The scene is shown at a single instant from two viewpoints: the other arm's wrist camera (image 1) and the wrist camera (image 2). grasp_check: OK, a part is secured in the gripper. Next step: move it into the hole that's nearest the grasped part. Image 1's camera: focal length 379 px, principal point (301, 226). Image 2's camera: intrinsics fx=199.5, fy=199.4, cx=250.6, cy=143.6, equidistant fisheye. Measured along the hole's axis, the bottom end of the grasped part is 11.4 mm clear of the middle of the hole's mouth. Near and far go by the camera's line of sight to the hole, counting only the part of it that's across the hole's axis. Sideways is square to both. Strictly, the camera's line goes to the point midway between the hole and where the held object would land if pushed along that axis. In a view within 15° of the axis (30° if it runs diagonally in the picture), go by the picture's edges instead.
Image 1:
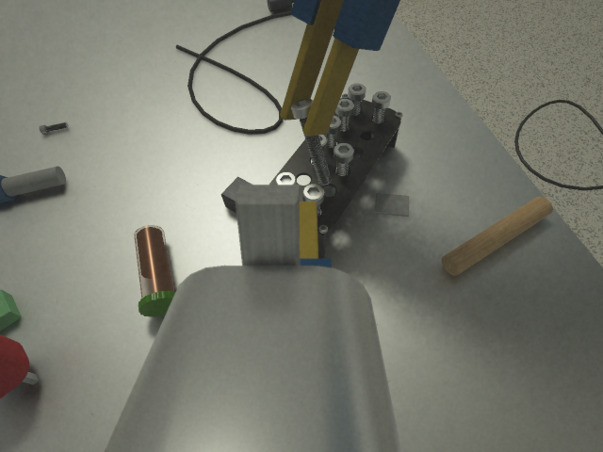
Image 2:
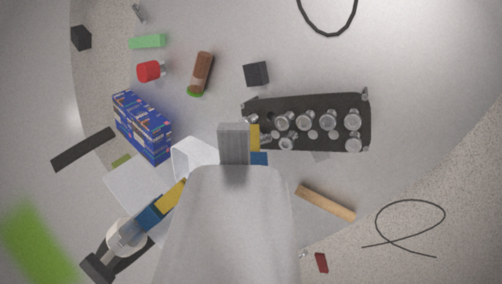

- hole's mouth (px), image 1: (328, 190)
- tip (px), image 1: (325, 181)
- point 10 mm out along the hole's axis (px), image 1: (328, 181)
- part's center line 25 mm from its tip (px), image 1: (316, 153)
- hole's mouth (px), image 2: (274, 135)
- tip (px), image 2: (268, 137)
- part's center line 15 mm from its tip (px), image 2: (263, 139)
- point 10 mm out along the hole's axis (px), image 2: (271, 138)
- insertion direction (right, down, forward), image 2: [0.50, -0.45, 0.74]
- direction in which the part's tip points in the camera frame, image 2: [0.45, -0.12, 0.88]
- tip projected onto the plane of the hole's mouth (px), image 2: (272, 133)
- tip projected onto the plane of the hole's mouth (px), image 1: (325, 190)
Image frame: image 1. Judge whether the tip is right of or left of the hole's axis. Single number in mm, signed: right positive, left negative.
-3
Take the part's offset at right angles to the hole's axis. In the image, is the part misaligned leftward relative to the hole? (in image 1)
Yes
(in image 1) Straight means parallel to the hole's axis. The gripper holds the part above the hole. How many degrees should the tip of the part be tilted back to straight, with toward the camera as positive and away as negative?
-16°
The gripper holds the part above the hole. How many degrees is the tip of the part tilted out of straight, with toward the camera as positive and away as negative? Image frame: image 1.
+16°
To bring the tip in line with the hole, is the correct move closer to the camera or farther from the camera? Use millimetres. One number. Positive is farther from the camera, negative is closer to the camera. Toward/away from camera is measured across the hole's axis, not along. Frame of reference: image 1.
+1
